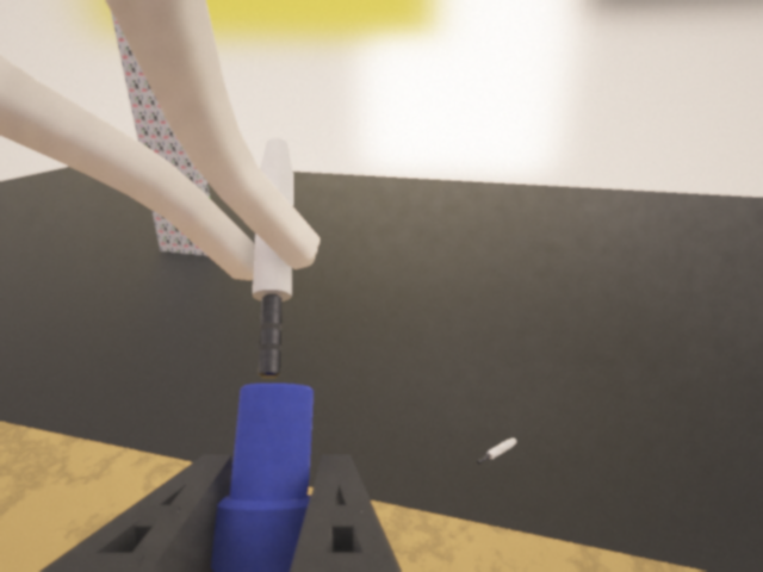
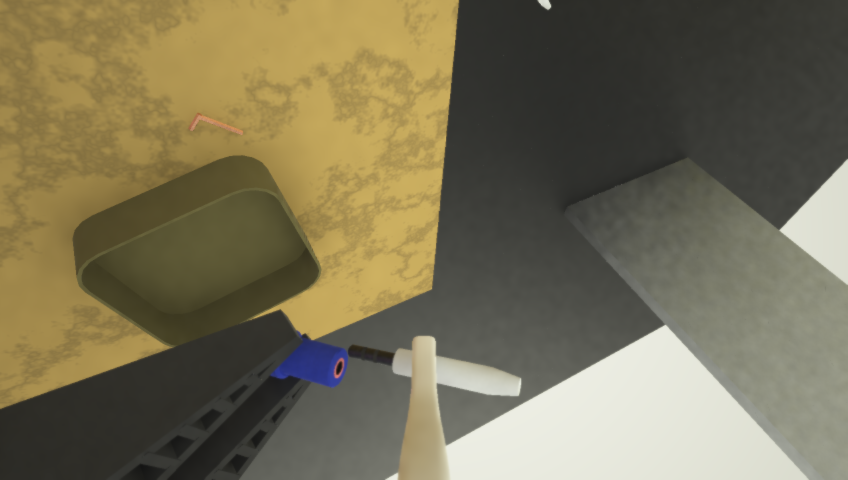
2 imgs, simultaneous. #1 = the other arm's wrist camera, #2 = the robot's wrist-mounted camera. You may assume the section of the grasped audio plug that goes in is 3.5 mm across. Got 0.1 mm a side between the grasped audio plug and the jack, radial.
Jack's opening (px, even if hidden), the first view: (277, 387)
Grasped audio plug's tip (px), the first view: (269, 377)
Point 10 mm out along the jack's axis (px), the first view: (282, 323)
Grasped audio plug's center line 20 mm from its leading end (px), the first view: (273, 264)
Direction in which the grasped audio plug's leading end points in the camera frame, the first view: [0.05, 0.93, -0.35]
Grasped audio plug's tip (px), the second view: (350, 350)
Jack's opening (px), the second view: (339, 368)
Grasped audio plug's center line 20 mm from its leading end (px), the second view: (419, 365)
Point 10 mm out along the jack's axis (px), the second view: (372, 377)
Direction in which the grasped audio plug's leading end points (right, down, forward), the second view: [-0.94, -0.11, 0.33]
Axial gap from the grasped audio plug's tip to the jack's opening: 2 mm
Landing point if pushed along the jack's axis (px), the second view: (342, 348)
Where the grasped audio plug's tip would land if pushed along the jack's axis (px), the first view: (268, 391)

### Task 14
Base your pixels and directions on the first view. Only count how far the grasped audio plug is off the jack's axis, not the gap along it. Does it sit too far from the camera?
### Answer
Yes.

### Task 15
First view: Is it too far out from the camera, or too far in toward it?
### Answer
Too far out from the camera, 5 mm.

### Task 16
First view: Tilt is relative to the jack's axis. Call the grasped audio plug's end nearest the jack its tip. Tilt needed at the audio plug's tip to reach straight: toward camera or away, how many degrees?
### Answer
Away, 2°

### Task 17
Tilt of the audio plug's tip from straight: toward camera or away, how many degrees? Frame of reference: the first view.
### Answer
Toward, 2°

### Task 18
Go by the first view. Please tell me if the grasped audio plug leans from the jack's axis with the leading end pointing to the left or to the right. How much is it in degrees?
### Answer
3 degrees right

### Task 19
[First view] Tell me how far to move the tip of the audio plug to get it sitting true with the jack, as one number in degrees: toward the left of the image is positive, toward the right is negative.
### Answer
3°

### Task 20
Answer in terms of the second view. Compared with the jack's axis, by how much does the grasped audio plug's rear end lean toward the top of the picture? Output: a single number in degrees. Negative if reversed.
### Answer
2

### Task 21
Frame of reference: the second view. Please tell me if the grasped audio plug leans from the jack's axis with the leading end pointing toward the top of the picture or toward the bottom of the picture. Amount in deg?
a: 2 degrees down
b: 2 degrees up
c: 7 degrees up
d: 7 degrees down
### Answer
a
